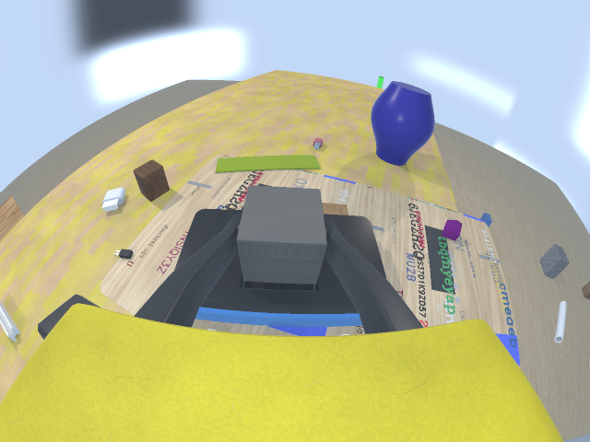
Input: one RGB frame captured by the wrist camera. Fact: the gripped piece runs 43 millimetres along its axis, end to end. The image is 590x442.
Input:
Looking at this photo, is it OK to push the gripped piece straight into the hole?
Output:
Yes. It's lined up and straight, so push it straight in.

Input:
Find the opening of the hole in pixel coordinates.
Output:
(280, 258)

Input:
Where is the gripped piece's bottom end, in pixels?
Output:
(281, 254)

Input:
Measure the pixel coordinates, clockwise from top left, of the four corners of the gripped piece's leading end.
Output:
(251, 228), (312, 231), (315, 284), (243, 281)

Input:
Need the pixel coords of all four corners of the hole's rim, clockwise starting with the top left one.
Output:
(250, 232), (312, 235), (315, 289), (242, 286)

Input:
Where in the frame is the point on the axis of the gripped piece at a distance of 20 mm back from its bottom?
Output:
(281, 236)

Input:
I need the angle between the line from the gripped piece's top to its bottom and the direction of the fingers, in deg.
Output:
67.8

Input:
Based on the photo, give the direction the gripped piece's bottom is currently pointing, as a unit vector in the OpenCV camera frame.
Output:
[-0.07, 0.70, 0.71]

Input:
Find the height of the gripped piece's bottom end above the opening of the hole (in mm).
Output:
6.0

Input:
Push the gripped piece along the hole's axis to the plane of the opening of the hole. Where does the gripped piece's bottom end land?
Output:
(280, 259)

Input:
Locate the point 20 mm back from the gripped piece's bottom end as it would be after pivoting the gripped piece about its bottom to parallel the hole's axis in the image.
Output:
(281, 236)
